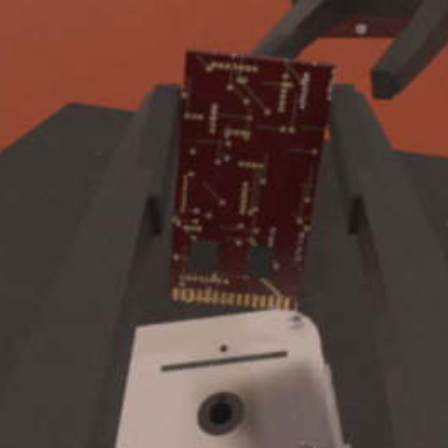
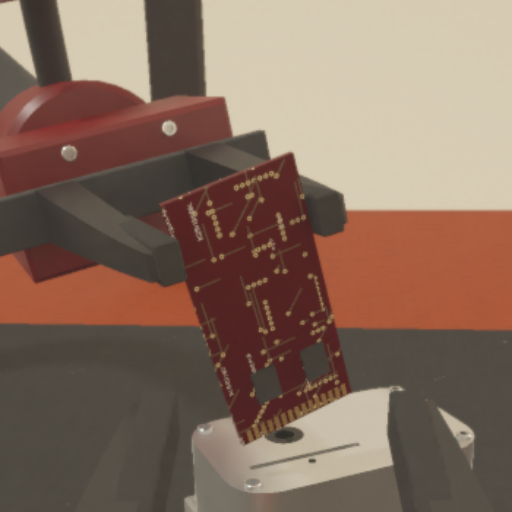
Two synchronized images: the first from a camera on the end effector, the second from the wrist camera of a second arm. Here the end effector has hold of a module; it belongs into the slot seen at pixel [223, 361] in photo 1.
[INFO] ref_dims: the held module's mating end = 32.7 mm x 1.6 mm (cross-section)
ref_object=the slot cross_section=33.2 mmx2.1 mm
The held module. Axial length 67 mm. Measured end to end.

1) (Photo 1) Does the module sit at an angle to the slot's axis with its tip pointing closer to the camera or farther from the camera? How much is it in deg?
0°

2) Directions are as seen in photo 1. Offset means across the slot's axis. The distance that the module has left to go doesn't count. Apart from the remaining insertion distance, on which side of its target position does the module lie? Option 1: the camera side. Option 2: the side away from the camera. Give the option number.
2

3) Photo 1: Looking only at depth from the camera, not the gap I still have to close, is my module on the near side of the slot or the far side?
It's on the far side.

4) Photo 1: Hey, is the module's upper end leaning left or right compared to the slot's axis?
Right

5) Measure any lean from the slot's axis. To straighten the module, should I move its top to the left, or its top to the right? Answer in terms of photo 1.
Top to the left
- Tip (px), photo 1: (231, 303)
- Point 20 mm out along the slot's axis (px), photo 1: (207, 304)
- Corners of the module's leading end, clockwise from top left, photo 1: (168, 295), (295, 307), (296, 311), (167, 300)
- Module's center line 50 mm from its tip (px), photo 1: (252, 127)
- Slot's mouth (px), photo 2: (306, 455)
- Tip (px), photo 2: (297, 418)
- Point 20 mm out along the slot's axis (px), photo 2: (305, 388)
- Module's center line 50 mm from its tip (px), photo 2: (247, 247)
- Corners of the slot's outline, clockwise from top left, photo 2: (248, 466), (357, 442), (360, 445), (251, 469)
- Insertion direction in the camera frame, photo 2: [0.02, 0.93, 0.36]
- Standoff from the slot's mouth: 0.014 m
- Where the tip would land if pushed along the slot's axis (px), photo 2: (297, 466)
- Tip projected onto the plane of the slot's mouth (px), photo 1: (242, 343)

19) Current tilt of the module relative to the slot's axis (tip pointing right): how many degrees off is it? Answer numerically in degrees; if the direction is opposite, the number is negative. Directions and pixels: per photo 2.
13

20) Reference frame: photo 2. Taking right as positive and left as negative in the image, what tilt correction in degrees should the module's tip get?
-13°
